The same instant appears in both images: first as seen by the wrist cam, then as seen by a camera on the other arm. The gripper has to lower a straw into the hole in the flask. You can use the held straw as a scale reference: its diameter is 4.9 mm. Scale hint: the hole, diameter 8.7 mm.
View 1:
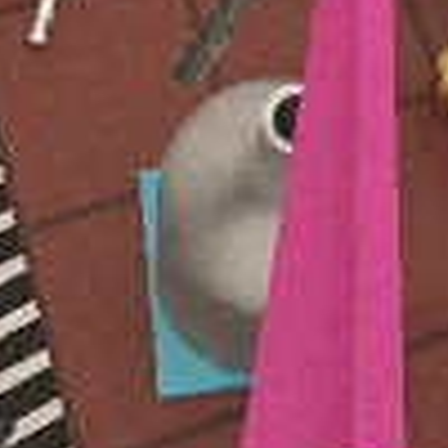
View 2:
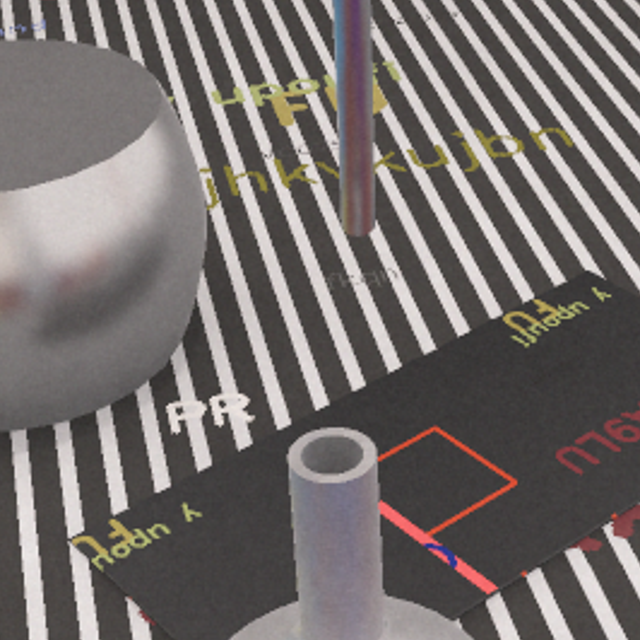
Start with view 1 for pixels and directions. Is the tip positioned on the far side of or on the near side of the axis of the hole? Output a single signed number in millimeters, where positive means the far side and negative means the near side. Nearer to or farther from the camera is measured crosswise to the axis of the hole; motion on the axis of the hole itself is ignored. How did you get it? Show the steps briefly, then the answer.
View 1: tip at (186, 72), hole at (297, 118)
View 2: tip at (358, 223), hole at (332, 454)
Let g be the gap along the axis, d the offset away from view 1's camera, and s the offset to the right in view 1
s ≈ -19.5 mm
In view 1 it looks 2.2 mm out along the axis: 0.31 g + 0.95 d + 0.1 s = 2.2
In view 2 it looks 31.6 mm out along the axis: 0.79 g - 0.28 d - 0.54 s = 31.6
Solving: g = 25.3 mm, d = -3.9 mm
=> -3.9
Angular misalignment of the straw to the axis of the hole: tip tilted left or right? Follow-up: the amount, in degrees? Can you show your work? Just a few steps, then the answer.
Tip at (186, 72)
20 mm back along its center line: (223, 19)
If it were straight, that would be at (190, 28)
The difference has a component of 30.3 px right
At about 6.66 px/mm, that's 30.3 / 6.66 = 4.5 mm
Its top leans asin(4.5 / 20) = 13° that way, so its tip points left
=> Left, 13 degrees
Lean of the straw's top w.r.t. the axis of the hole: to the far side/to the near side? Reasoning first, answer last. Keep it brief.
Tip at (186, 72)
20 mm back along its center line: (223, 19)
If it were straight, that would be at (190, 28)
The difference has a component of 15.9 px to the far side
At about 6.38 px/mm, that's 15.9 / 6.38 = 2.5 mm
Its top leans asin(2.5 / 20) = 7° that way, so its tip points to the near side
=> Far side
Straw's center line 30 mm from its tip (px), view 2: (353, 60)
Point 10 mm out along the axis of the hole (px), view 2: (328, 395)
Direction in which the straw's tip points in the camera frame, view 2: [0.02, 0.73, 0.68]
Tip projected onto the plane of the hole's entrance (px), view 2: (365, 371)
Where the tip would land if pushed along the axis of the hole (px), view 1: (182, 121)
